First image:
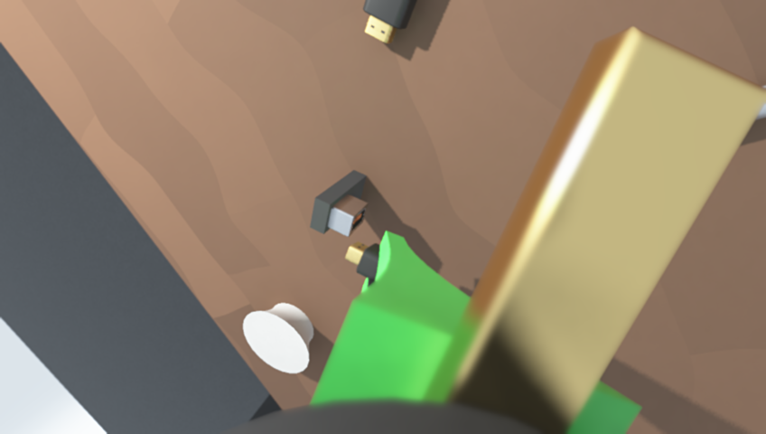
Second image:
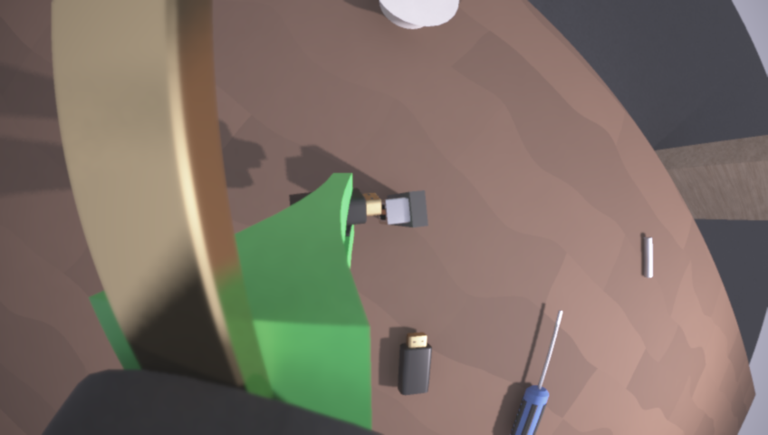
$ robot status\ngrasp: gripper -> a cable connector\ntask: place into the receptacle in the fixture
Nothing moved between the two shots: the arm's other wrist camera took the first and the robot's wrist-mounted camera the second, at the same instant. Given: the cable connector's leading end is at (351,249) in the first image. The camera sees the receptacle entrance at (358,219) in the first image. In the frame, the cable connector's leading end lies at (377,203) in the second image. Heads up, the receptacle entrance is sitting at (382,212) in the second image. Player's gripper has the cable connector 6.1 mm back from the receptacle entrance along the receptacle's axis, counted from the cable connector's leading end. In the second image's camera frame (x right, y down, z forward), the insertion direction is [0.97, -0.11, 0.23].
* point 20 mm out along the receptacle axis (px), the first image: (395,237)
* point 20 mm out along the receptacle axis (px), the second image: (342,216)
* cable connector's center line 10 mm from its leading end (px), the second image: (355,205)
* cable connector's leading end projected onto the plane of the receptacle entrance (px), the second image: (391,202)
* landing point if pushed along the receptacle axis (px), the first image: (339,244)
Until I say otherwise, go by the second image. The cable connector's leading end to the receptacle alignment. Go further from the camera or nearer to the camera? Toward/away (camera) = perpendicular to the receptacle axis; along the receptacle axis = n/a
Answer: further
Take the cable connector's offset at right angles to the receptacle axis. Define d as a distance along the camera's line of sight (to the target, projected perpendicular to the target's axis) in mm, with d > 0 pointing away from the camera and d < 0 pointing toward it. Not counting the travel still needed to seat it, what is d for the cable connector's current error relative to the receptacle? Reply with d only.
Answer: -17.0
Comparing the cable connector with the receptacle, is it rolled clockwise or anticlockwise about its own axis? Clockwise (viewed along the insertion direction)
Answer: clockwise
